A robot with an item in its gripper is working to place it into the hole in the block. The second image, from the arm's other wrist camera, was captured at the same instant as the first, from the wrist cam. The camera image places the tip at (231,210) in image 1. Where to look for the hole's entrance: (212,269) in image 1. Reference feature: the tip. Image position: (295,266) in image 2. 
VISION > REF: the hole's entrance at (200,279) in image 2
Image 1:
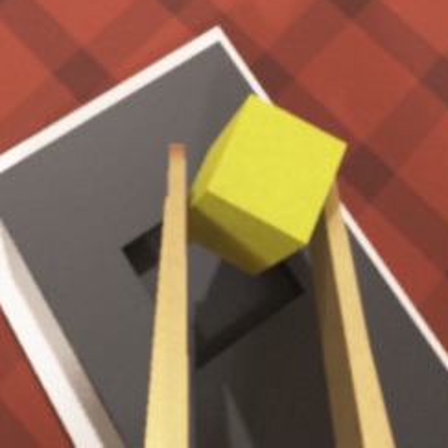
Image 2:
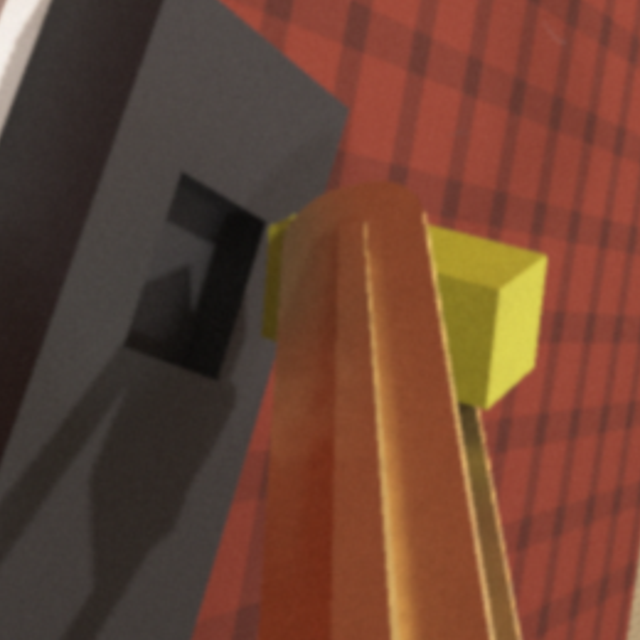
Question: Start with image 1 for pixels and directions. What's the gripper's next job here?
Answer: Swing the item's rear end 4 degrees left, pivoting on its tip. Turn it 31 degrees clockwise, as seen from its rear end. Move the item 7.4 mm down in the image. Then slide it straight in.
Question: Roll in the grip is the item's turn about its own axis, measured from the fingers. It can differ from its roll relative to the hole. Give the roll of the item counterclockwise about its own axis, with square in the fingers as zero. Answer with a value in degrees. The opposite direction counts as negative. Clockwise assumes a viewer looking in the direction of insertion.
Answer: -26
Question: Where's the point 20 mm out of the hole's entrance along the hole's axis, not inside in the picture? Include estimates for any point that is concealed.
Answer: (228,247)
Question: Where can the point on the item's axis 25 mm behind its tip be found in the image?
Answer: (269,175)
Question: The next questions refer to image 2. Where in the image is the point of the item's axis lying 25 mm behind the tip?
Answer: (477,318)
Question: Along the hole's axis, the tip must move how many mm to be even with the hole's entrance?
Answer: 9.2 mm
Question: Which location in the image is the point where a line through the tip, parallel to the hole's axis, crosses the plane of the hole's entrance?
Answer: (235,253)
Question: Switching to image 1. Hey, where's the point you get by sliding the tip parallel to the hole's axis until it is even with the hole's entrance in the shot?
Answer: (224,222)
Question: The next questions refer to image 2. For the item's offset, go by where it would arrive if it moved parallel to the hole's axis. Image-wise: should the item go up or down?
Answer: Down
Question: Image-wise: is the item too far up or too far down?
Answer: Too far up
